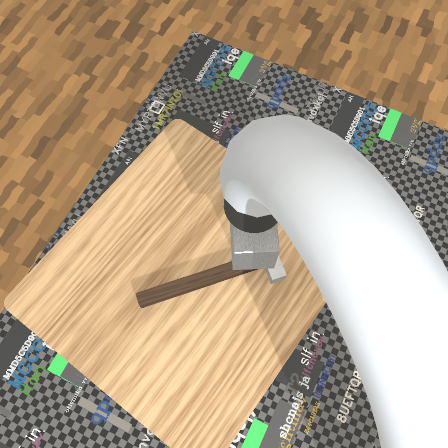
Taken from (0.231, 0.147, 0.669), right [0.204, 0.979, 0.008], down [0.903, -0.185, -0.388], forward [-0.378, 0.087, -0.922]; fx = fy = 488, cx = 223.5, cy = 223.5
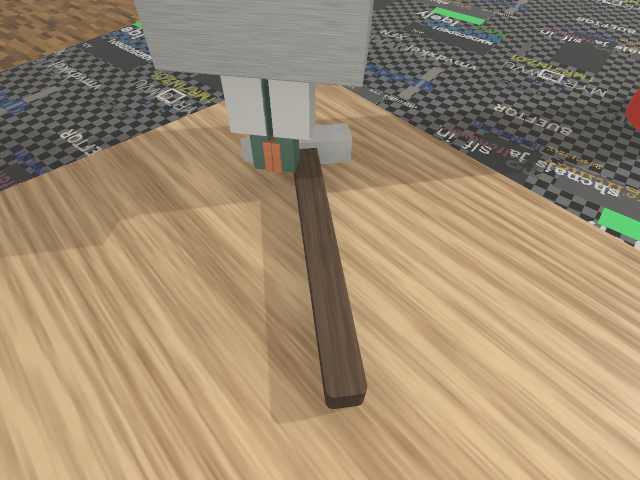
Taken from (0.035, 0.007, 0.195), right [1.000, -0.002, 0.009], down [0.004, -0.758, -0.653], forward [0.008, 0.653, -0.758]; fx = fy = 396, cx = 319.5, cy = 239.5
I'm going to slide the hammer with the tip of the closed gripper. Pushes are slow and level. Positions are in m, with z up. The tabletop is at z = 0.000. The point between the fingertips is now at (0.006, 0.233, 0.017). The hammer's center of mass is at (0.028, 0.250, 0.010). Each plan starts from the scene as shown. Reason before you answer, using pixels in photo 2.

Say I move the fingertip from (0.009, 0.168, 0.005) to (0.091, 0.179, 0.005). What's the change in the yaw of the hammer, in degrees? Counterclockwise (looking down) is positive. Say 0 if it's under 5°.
Center of mass: (308, 156)
Path: (275, 243) to (403, 231)
Looking along the push, its line passes 0.078 m right of the center of mass.
Pushing on the right turns it counterclockwise.
Answer: 45

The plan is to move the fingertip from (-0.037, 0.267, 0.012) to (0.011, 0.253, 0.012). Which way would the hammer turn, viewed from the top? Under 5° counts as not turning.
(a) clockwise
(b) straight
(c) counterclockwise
Center of mass: (308, 156)
Path: (224, 139) to (285, 151)
Looking along the push, its line passes 0.001 m right of the center of mass.
The fingertip meets that side 50° from head-on, so it slides along it, and the force ends up right of the center of mass.
That turns it counterclockwise.
Answer: c

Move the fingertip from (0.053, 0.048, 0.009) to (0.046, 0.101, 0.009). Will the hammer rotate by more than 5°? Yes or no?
Center of mass: (308, 156)
Path: (359, 455) to (339, 339)
Looking along the push, its line passes 0.001 m left of the center of mass.
That leaves almost no lever to turn it.
Answer: No
